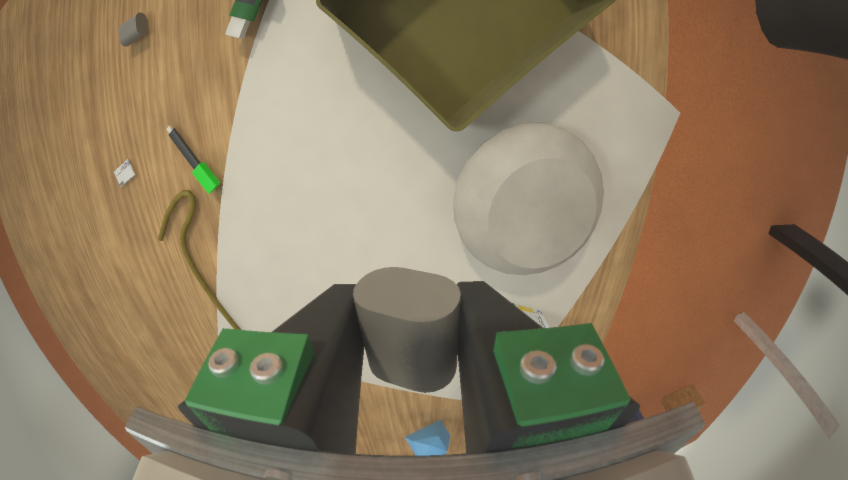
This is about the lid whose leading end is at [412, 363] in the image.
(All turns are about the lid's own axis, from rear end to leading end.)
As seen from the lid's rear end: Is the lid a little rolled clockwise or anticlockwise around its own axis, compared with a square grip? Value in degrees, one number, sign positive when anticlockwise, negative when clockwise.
-22
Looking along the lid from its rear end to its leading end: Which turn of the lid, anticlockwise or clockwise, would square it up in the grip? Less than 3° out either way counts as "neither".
Anticlockwise
